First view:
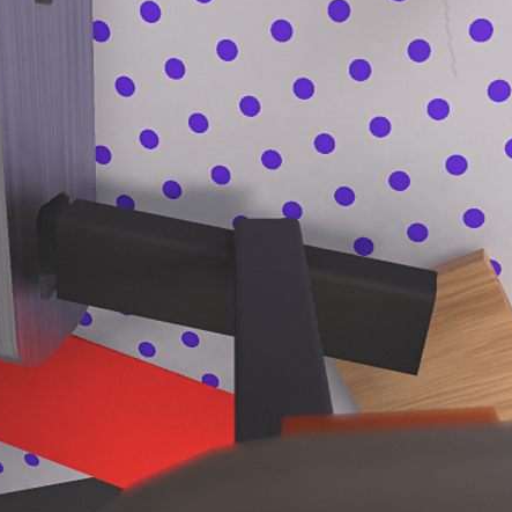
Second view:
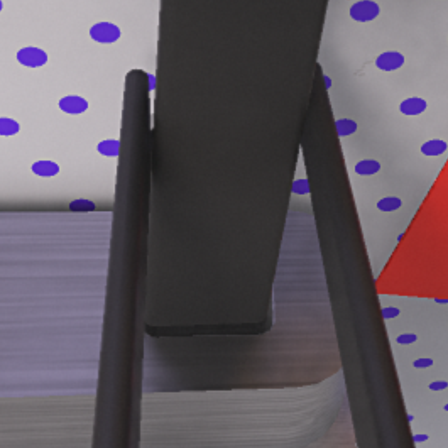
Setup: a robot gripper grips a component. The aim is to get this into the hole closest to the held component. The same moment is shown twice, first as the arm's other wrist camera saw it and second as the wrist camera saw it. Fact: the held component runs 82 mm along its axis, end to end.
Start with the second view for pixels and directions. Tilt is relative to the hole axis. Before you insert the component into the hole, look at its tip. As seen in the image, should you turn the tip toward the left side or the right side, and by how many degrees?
The right side, 2.3 degrees

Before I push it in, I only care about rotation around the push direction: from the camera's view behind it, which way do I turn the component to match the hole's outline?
Clockwise

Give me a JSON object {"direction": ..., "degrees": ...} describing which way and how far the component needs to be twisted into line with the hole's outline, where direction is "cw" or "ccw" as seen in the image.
{"direction": "cw", "degrees": 2.1}

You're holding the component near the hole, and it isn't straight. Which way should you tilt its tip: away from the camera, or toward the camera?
away

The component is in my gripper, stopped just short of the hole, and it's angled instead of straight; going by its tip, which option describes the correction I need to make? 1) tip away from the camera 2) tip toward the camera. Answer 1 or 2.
1

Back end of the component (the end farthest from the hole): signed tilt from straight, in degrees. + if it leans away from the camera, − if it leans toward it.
1.9°

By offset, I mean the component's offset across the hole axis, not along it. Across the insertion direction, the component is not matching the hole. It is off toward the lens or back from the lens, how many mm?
Toward the lens, 1.1 mm.
